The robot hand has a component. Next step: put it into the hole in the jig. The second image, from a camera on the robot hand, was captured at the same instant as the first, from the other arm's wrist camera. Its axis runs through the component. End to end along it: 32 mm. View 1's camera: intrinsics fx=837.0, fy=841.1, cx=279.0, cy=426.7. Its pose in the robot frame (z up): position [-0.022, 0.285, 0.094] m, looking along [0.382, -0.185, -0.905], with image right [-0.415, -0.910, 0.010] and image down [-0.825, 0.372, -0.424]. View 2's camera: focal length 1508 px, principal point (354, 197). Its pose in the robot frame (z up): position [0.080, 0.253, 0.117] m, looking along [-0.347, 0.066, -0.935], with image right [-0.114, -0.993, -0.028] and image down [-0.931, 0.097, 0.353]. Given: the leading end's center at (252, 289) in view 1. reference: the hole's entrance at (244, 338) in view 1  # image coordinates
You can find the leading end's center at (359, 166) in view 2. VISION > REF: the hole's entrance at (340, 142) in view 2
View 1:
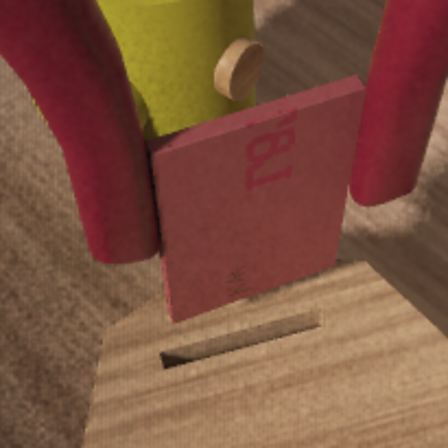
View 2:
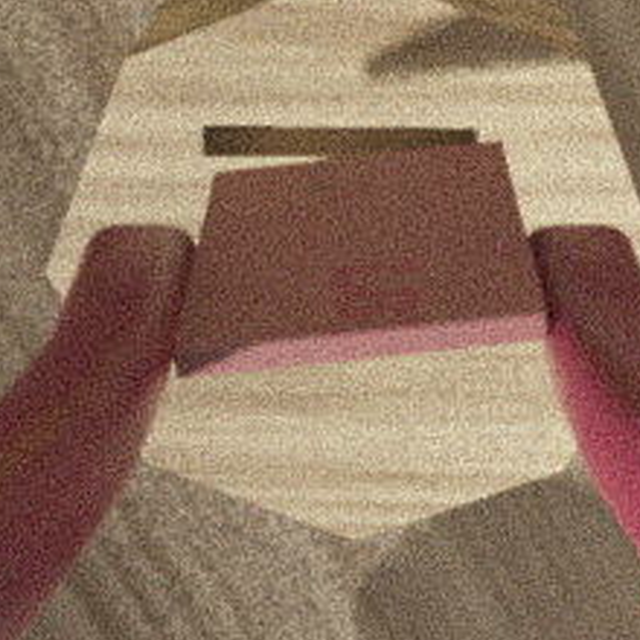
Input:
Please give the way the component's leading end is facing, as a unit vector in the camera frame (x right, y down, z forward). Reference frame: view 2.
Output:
[0.00, -0.38, 0.93]
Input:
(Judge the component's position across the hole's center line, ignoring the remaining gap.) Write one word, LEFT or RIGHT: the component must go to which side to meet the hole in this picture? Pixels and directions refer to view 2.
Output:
LEFT
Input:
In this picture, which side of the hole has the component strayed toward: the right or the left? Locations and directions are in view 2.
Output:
It has strayed toward the right.
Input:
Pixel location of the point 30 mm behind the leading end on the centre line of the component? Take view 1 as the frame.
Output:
(257, 127)
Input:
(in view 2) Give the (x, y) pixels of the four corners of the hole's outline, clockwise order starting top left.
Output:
(201, 125), (479, 127), (478, 159), (202, 156)
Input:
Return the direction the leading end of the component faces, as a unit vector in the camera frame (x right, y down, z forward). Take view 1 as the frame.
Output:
[-0.04, 0.41, 0.91]
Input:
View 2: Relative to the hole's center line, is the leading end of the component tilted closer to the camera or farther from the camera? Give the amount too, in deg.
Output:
closer, 1°
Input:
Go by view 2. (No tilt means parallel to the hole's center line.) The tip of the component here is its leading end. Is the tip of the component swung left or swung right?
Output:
It's swung left.
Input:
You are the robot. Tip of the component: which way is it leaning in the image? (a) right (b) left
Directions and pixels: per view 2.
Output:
b
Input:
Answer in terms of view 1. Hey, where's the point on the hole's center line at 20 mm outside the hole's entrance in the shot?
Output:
(239, 255)
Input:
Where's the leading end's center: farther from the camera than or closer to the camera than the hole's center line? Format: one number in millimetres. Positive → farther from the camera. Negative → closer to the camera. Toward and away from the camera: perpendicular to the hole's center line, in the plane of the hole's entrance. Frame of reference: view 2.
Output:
-1.4
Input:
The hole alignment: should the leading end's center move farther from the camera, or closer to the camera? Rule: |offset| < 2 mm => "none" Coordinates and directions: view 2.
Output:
none
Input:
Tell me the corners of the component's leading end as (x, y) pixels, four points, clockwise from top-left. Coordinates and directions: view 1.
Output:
(167, 312), (328, 254), (334, 266), (173, 325)
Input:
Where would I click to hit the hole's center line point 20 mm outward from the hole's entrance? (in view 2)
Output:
(331, 224)
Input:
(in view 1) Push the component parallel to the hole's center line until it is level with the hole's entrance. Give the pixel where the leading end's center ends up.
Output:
(254, 328)
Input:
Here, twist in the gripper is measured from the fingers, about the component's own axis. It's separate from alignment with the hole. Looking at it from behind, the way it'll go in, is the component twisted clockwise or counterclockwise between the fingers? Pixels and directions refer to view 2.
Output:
counterclockwise
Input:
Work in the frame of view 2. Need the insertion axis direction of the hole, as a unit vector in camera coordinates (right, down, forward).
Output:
[0.03, -0.35, 0.94]
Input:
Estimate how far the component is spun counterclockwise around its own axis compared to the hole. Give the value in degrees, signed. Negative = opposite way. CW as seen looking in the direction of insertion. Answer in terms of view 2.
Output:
7
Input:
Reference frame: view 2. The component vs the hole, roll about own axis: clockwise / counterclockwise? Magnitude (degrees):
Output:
counterclockwise, 7°
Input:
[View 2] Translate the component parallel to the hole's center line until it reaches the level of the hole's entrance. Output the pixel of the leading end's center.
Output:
(361, 129)
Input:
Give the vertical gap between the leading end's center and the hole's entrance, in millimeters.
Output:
10.0 mm
